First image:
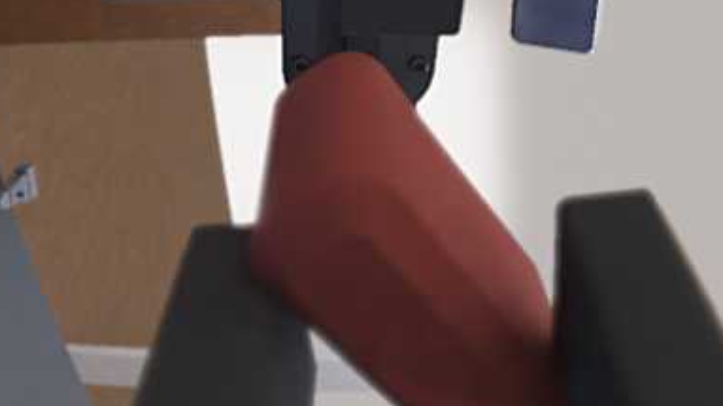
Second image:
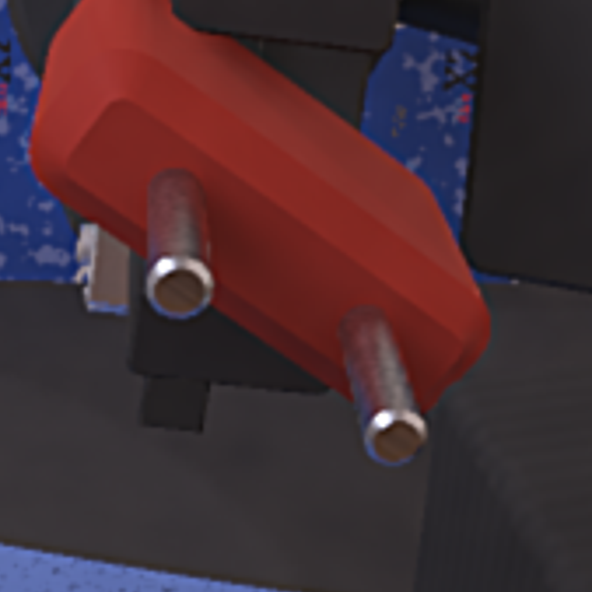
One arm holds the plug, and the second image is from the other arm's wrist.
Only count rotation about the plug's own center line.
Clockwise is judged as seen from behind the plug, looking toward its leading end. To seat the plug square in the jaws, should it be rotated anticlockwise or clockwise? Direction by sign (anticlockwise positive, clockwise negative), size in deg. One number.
-30
